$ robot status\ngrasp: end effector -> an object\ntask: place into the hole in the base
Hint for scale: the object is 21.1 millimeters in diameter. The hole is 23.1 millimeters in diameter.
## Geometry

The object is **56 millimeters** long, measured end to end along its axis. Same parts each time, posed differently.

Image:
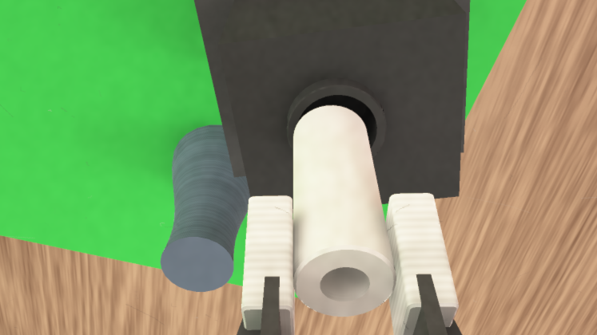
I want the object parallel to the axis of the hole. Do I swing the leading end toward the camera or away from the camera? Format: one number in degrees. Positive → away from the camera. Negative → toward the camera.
3
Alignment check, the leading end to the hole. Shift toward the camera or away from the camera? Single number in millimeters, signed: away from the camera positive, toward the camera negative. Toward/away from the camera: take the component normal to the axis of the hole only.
-1.2

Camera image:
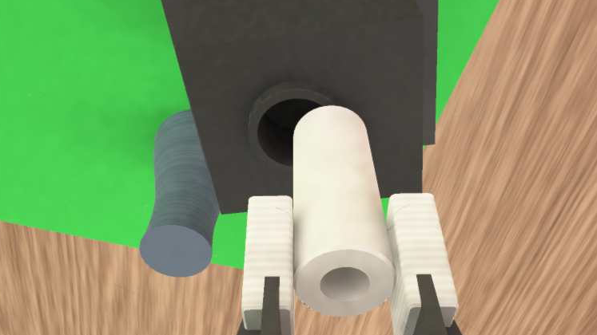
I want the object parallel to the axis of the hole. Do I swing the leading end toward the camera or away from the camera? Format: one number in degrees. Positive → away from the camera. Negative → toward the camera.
0
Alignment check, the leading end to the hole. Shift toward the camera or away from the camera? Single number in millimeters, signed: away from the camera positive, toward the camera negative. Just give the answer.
-1.3

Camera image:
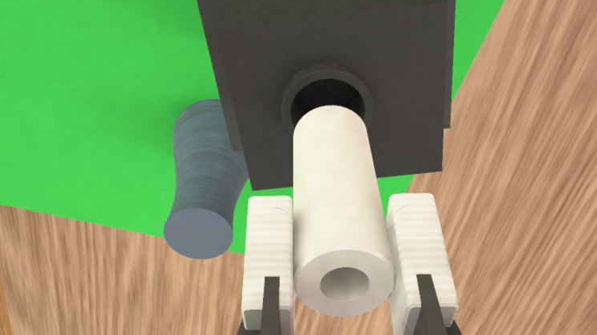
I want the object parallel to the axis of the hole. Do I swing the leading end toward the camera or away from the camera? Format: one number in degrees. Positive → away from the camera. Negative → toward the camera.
0
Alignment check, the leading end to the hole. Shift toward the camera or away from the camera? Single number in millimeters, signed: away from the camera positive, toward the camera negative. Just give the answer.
0.0

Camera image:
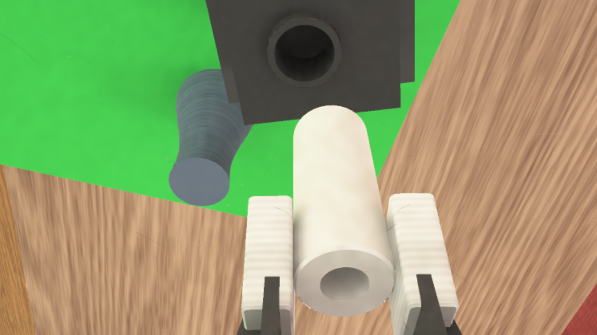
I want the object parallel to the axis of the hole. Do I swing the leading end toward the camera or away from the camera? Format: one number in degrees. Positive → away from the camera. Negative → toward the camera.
0
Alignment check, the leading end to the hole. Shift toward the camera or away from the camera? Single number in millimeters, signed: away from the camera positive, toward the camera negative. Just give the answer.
1.1

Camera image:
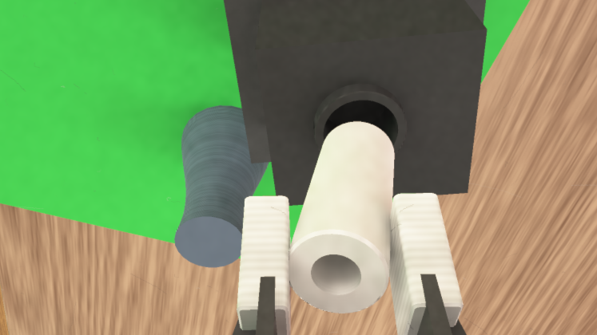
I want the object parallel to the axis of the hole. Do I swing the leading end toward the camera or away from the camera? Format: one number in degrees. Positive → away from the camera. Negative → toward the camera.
-10
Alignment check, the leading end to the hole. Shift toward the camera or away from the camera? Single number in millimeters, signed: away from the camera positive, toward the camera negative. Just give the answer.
0.5

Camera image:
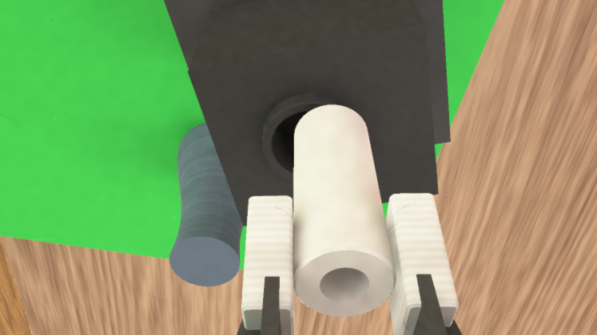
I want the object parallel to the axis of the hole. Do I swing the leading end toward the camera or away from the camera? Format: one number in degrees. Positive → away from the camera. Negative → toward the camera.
0
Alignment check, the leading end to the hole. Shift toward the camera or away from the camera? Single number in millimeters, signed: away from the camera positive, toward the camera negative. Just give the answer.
4.2

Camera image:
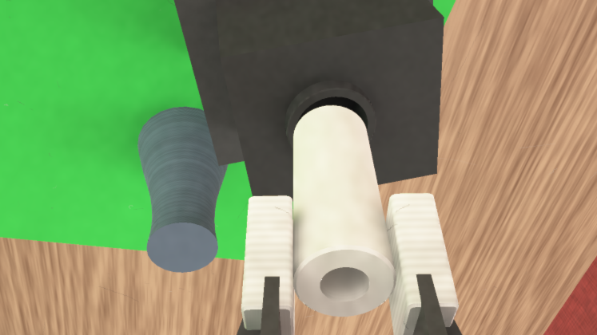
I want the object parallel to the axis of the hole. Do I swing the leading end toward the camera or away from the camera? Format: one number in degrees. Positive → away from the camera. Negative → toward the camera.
-4
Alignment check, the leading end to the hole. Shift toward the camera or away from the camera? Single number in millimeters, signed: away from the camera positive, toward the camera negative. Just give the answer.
6.9

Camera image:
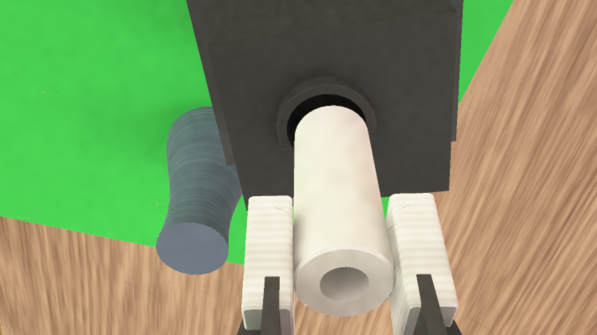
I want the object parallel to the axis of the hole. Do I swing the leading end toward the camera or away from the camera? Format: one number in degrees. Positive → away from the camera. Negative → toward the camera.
0
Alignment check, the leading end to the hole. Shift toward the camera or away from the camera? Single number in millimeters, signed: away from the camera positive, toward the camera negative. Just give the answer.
-2.1
